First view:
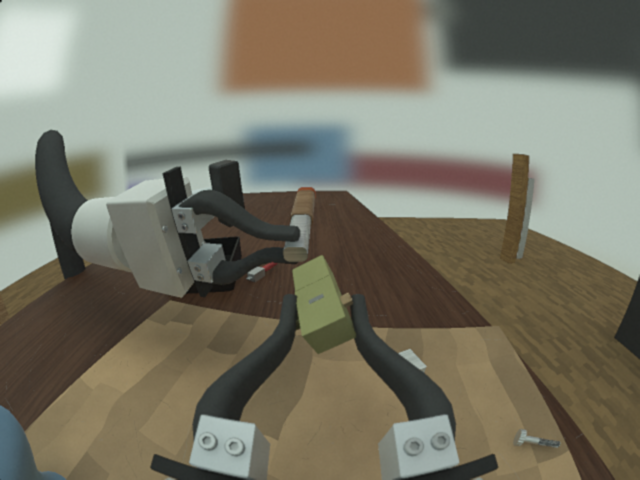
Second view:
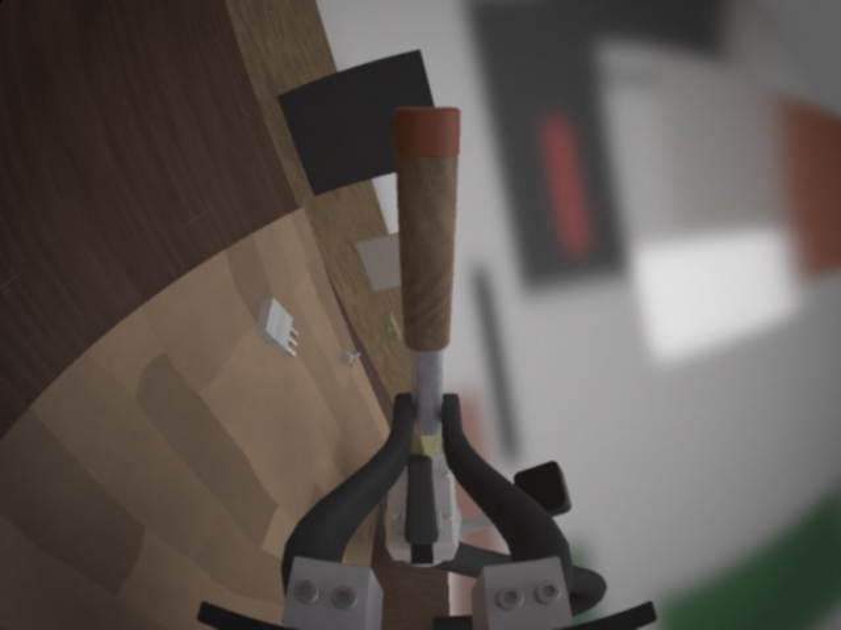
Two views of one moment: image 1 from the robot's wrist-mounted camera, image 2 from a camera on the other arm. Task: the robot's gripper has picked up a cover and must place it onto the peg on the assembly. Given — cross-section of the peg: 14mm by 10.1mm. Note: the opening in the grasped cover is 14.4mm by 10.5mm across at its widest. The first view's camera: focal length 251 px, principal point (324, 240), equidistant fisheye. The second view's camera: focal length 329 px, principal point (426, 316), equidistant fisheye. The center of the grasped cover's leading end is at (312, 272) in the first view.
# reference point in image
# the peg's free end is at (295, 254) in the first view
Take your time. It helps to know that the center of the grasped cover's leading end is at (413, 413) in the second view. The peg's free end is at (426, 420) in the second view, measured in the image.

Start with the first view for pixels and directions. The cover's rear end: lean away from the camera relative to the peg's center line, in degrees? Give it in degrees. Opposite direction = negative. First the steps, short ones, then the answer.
Leading end at (312, 272)
30 mm back along its center line: (322, 306)
If it were straight, that would be at (310, 311)
The difference has a component of 4.7 px nearer to the camera
At about 1.47 px/mm, that's 4.7 / 1.47 = 3.2 mm
Its rear end leans asin(3.2 / 30) = 6° that way, so its leading end points further from the camera
Answer: -6
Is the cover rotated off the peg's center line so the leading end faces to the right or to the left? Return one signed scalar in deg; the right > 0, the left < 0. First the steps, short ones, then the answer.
Leading end at (312, 272)
30 mm back along its center line: (322, 306)
If it were straight, that would be at (310, 311)
The difference has a component of 10.9 px to the right
At about 2.14 px/mm, that's 10.9 / 2.14 = 5.1 mm
Its rear end leans asin(5.1 / 30) = 10° that way, so its leading end points to the left
Answer: -10
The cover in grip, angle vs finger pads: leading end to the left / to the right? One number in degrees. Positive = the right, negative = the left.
-11
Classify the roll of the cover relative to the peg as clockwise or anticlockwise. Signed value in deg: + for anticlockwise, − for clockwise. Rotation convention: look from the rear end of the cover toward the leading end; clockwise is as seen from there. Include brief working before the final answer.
Across its leading end, its midline runs from (298, 279) to (328, 264)
Matched to the peg, that would run from (296, 274) to (329, 270)
So it's rolled about 24° anticlockwise
Answer: 24
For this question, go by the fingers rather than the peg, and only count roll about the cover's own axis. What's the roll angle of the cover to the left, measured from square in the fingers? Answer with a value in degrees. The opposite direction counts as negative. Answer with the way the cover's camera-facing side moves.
25
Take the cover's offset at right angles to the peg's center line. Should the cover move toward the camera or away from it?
toward
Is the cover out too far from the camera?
Yes
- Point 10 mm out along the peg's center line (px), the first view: (293, 264)
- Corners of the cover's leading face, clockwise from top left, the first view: (291, 269), (322, 254), (333, 274), (304, 288)
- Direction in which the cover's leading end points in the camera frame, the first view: [-0.19, -0.43, 0.88]
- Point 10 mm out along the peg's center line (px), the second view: (426, 434)
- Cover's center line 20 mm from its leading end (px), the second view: (418, 430)
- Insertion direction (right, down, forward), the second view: [0.00, -0.79, -0.61]
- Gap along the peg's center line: 9.8 mm
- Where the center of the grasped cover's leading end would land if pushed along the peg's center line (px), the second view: (413, 399)
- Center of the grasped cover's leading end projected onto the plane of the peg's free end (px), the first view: (313, 262)
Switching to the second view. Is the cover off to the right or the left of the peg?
It's off to the left.
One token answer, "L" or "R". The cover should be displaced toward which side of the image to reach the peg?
R
